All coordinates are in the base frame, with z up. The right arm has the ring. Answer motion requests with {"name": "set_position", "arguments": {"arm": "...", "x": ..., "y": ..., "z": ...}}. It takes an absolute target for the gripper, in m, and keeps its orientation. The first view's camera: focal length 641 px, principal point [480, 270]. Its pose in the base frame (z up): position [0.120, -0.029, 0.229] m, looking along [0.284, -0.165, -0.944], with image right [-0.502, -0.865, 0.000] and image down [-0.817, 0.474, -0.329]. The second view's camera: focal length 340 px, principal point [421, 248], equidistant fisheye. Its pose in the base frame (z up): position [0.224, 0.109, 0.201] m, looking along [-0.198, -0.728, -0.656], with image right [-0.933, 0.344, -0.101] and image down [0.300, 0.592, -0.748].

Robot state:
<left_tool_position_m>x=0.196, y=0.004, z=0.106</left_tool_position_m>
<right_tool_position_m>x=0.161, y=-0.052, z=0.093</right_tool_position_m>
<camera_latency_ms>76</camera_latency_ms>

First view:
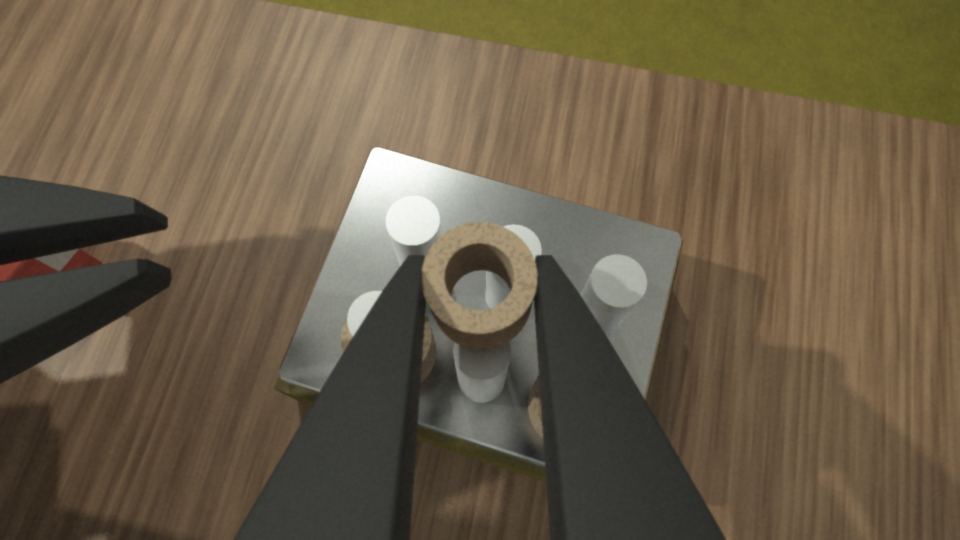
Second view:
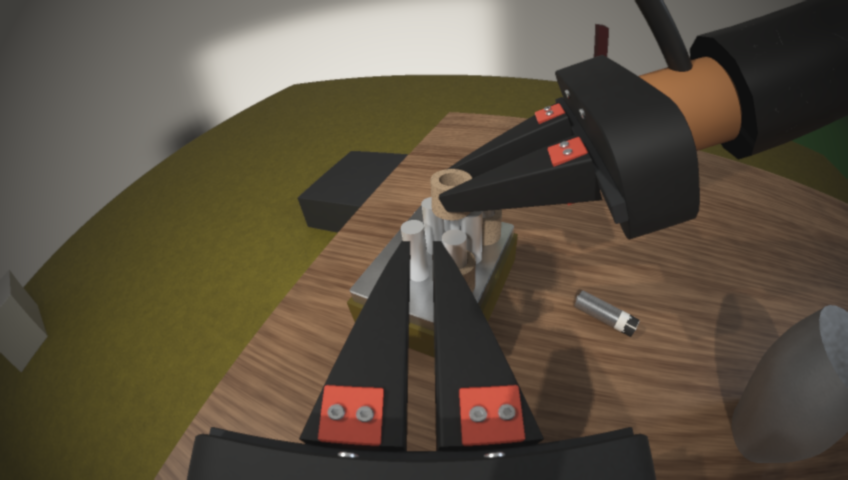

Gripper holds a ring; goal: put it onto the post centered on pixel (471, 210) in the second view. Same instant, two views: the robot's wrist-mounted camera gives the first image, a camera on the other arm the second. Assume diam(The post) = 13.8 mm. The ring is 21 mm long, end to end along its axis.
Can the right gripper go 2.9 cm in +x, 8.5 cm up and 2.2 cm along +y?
{"name": "set_position", "arguments": {"arm": "right", "x": 0.190, "y": -0.030, "z": 0.178}}

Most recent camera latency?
76 ms

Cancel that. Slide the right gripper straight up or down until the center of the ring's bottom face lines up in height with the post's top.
{"name": "set_position", "arguments": {"arm": "right", "x": 0.161, "y": -0.052, "z": 0.091}}
